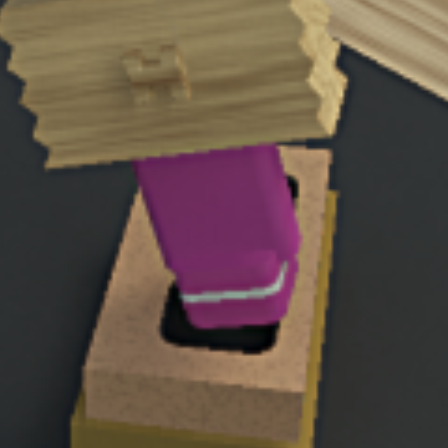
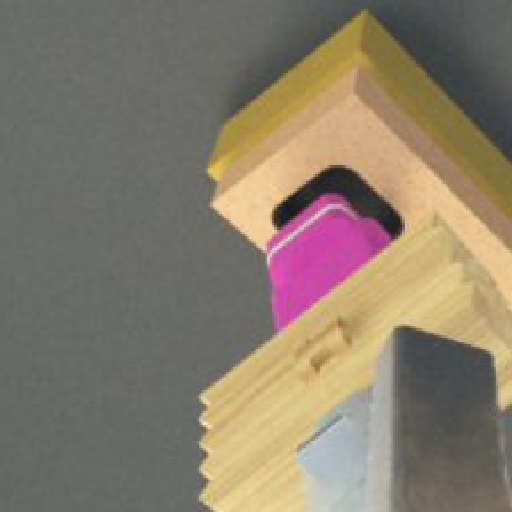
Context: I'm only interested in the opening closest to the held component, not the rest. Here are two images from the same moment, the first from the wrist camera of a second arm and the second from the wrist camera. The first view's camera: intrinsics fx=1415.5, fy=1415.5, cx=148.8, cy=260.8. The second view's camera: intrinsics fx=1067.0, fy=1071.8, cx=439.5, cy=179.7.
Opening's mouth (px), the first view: (222, 313)
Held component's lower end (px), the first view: (245, 295)
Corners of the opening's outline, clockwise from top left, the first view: (176, 275), (280, 285), (271, 353), (160, 341)
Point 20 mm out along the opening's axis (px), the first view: (226, 222)
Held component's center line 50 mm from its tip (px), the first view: (173, 49)
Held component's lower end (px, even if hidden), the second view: (326, 247)
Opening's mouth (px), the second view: (337, 222)
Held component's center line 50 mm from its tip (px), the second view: (362, 386)
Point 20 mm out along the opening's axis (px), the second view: (327, 285)
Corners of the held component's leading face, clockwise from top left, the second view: (262, 244), (332, 188), (387, 249), (319, 303)
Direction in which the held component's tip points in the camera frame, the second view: [-0.21, -0.36, 0.91]
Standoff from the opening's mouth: 3 mm
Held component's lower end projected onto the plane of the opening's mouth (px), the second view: (327, 236)
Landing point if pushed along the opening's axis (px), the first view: (244, 310)

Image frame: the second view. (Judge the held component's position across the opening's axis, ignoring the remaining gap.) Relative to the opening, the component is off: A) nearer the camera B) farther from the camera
B

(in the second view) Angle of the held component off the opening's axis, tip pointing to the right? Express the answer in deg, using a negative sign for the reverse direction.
-10

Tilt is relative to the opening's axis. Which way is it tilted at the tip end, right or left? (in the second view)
left

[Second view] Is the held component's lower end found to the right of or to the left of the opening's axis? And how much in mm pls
Left, 1 mm

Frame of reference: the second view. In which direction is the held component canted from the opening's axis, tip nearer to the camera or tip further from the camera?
Further

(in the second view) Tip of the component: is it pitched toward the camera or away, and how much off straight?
Away, 12°

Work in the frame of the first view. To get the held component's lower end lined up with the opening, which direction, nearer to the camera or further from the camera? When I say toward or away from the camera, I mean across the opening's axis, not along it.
Nearer

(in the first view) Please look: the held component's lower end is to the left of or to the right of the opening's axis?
Right

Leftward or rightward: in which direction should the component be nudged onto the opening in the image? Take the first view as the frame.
Leftward

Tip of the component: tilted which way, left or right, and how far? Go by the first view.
16° to the right
